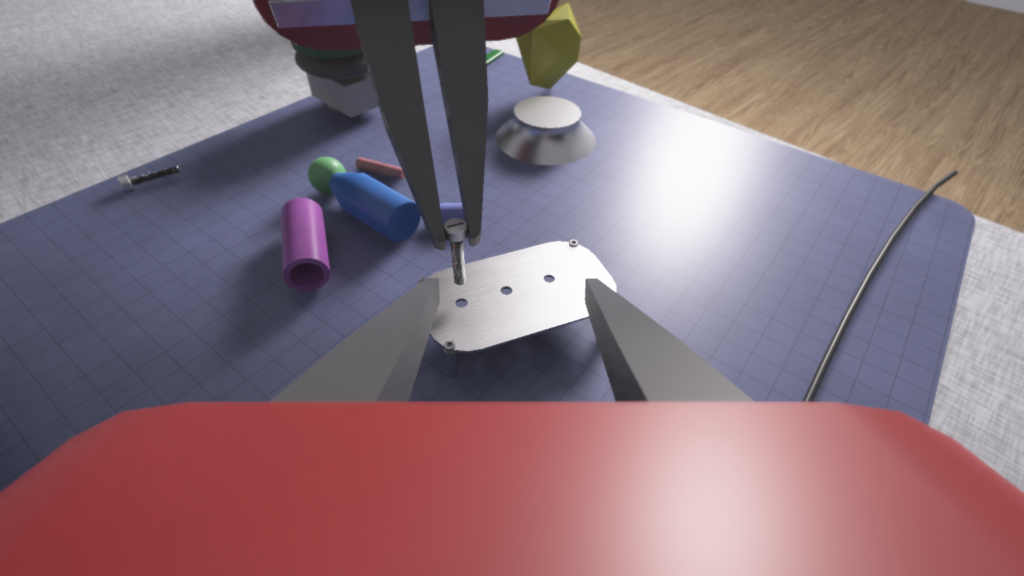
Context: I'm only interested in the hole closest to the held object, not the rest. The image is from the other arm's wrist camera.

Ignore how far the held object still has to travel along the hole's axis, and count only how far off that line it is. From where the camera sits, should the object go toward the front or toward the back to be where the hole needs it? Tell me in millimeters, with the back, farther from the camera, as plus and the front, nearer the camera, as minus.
-5 mm

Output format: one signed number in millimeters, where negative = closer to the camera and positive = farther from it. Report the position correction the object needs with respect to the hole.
-5
